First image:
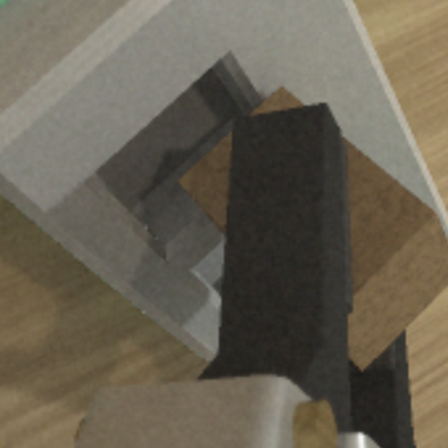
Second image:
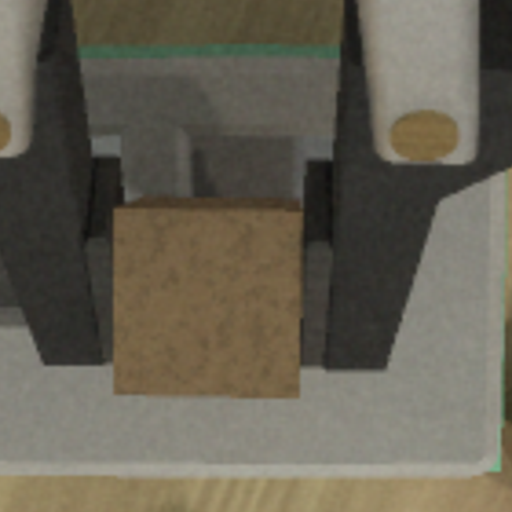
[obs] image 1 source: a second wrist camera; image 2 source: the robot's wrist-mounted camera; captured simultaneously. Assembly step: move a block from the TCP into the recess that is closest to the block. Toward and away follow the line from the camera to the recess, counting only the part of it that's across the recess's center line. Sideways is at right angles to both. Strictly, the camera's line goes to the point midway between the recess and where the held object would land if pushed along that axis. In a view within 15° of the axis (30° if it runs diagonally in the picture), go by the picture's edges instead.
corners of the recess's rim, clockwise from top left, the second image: (188, 135), (370, 136), (369, 317), (188, 316)
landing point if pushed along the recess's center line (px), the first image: (245, 159)

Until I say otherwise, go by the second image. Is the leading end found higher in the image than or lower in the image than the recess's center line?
lower

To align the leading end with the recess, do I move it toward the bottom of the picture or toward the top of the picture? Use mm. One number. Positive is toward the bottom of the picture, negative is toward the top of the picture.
-4.5
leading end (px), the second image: (221, 275)
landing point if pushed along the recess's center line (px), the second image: (221, 274)
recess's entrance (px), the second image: (279, 226)
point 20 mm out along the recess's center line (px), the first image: (317, 285)
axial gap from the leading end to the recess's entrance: 1.4 mm
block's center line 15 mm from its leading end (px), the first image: (345, 250)

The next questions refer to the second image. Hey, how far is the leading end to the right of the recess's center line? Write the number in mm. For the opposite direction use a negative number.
-5.4

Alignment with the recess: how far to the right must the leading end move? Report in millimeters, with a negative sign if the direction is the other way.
5.4
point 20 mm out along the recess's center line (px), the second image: (280, 238)
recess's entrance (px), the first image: (195, 163)

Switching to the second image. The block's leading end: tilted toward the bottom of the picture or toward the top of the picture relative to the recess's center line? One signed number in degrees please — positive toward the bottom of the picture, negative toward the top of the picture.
-1
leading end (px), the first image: (253, 166)
